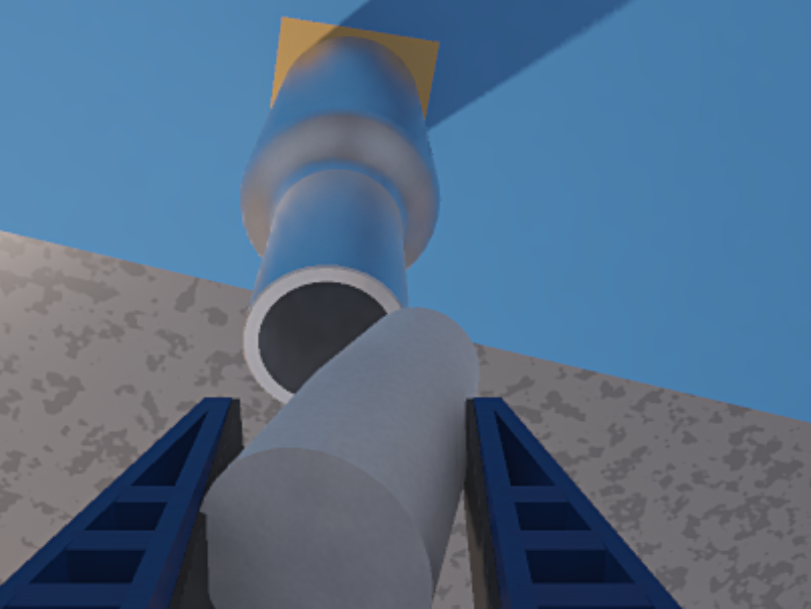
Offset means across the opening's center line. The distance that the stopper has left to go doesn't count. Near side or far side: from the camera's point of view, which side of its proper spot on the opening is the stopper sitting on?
Near side
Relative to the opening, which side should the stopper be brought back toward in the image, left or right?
Left
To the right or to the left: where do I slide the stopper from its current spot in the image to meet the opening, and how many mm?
To the left, 14.6 mm
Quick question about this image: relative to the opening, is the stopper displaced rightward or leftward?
It's displaced rightward.
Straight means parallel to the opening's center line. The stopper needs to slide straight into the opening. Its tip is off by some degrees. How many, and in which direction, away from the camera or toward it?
8 degrees, away from the camera.
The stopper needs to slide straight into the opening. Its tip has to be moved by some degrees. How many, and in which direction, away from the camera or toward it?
8 degrees, toward the camera.
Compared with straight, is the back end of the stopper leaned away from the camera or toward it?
Toward the camera
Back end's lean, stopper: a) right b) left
b
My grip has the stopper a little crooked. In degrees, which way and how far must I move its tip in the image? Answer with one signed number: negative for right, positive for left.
17°
